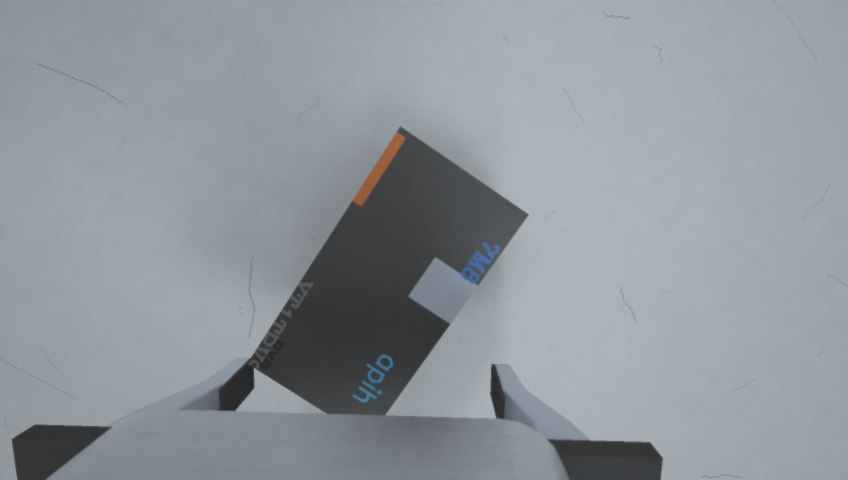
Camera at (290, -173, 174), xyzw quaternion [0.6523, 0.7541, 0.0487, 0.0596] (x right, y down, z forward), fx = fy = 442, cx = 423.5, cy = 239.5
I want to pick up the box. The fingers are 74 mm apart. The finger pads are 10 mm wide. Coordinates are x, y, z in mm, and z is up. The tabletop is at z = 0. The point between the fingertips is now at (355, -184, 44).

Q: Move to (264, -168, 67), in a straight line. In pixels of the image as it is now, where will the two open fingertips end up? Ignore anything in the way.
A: (315, 63) and (637, 65)

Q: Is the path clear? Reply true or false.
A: false

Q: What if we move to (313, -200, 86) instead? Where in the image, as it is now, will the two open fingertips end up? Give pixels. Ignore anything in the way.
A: (109, 261) and (468, 268)

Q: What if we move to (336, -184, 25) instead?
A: (281, 298) and (492, 302)
